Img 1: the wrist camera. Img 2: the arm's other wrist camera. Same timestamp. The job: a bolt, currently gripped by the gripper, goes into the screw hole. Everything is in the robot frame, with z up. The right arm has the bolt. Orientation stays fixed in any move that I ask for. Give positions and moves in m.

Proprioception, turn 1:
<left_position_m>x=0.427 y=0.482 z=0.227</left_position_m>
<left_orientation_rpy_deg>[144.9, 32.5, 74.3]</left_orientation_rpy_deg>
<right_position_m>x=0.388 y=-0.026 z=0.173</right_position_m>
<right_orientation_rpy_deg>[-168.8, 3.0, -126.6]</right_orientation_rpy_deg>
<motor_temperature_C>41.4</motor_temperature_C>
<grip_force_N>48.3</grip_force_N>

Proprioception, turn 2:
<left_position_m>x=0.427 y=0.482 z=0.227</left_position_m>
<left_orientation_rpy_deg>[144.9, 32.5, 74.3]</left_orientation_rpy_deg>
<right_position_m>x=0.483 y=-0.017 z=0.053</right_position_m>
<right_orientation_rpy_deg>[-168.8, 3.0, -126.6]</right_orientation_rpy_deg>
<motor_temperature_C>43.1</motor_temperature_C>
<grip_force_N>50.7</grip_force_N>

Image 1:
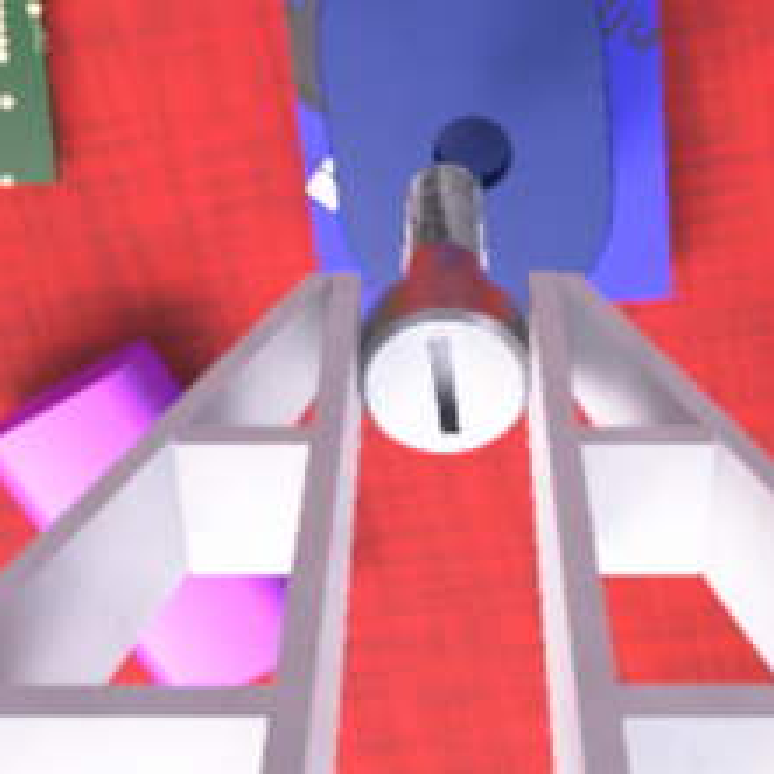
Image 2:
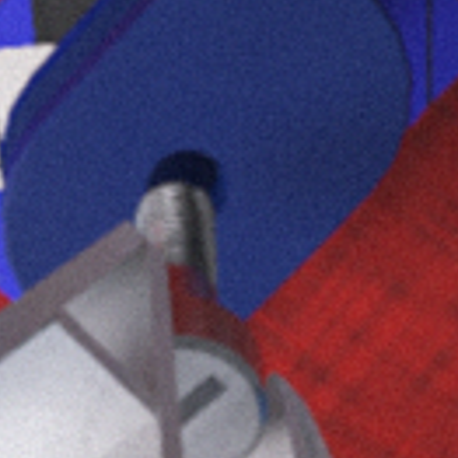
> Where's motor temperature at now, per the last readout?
43.1 C
